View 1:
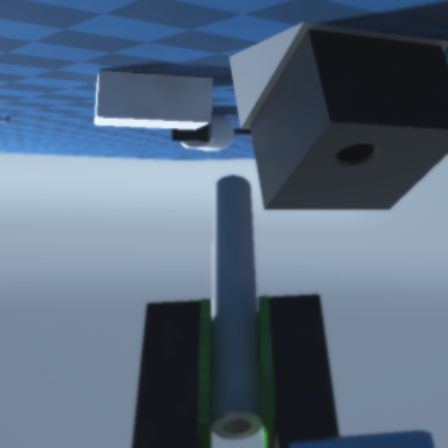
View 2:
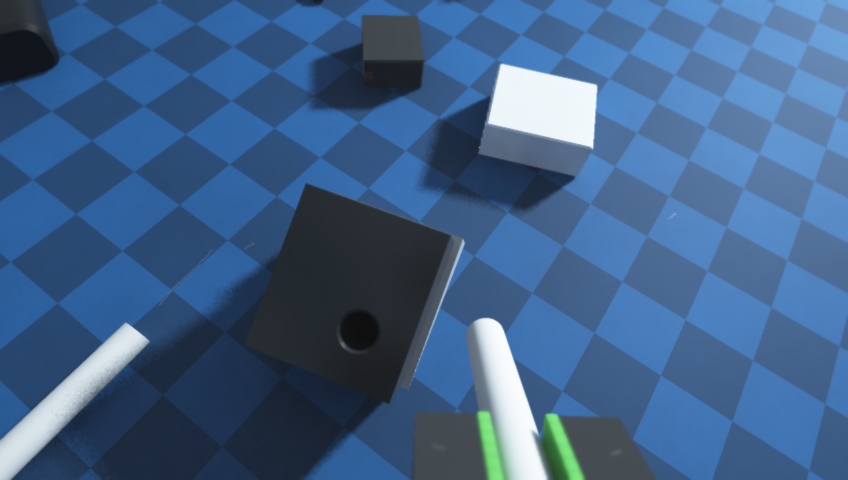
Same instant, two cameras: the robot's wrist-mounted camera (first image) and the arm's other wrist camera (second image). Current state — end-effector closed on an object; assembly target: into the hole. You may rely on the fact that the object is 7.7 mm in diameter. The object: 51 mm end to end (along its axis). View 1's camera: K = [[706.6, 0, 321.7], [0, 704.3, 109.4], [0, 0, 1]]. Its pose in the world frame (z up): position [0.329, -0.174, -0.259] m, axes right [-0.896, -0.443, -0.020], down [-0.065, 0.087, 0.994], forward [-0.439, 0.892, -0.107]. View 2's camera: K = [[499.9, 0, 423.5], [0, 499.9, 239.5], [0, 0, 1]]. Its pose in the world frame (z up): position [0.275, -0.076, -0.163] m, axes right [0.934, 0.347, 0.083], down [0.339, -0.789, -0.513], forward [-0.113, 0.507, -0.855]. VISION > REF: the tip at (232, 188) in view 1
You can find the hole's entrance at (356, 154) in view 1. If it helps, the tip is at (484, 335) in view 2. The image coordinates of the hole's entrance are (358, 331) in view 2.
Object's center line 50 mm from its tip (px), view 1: (236, 418)
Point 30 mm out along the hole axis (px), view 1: (390, 290)
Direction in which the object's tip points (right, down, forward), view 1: [-0.11, -0.59, 0.80]
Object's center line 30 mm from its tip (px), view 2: (509, 432)
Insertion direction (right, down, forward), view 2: [0.09, 0.07, 0.99]
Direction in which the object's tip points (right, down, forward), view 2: [0.00, -0.29, 0.96]
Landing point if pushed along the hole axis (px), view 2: (484, 333)
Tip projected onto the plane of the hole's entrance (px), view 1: (230, 172)

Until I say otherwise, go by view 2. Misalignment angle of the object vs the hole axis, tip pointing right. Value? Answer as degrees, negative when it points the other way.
-5

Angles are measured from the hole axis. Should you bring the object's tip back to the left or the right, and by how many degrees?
The right, 5°

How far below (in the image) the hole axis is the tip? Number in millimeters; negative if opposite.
0.2

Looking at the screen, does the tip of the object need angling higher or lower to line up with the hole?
Lower

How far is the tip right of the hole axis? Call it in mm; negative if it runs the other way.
26.9

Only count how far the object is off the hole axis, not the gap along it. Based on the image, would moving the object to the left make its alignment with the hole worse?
No
